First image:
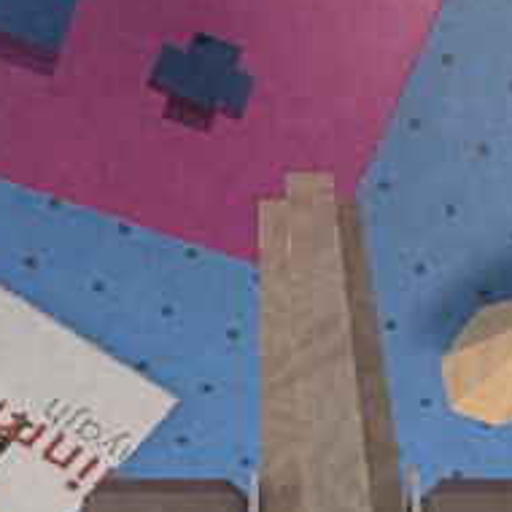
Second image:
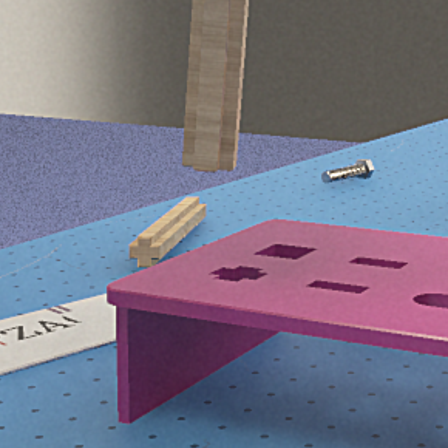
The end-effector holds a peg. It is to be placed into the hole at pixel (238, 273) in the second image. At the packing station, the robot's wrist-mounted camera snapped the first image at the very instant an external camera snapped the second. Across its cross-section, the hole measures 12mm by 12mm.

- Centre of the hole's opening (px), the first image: (202, 82)
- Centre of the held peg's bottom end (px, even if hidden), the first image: (309, 218)
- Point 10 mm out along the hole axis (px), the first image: (197, 118)
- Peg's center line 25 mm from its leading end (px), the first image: (317, 326)
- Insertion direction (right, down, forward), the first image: [-0.02, -0.48, 0.88]
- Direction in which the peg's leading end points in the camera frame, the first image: [-0.05, -0.41, 0.91]
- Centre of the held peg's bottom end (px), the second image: (209, 167)
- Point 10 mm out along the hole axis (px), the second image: (238, 230)
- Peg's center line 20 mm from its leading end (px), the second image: (215, 72)
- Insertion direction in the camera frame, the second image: [-0.02, 0.99, 0.15]
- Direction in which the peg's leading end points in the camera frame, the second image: [-0.10, 0.98, 0.18]
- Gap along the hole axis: 26.2 mm
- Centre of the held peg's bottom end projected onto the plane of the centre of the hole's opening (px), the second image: (210, 288)
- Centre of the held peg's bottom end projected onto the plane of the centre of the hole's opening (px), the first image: (308, 114)
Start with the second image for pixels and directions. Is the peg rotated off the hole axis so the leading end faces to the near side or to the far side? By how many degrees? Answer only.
2.5 degrees to the far side
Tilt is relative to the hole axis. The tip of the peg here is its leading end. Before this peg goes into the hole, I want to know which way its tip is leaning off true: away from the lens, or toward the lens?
Away from the lens
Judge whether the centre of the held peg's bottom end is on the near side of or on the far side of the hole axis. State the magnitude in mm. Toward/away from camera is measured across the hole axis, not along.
11.8 mm to the near side
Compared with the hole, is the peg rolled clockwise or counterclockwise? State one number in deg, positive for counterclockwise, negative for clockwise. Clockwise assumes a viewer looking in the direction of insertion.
21.9
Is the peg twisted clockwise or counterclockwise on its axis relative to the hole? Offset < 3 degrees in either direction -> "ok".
Counterclockwise
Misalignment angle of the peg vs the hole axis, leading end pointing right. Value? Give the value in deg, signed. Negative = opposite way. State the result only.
-4.3
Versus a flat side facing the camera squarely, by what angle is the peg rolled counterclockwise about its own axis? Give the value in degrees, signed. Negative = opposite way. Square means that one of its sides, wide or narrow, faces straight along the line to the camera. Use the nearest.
-9.0
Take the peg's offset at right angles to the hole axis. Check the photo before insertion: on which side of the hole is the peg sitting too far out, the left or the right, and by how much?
The left, 6.2 mm
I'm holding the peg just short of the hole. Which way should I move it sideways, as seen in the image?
Right.
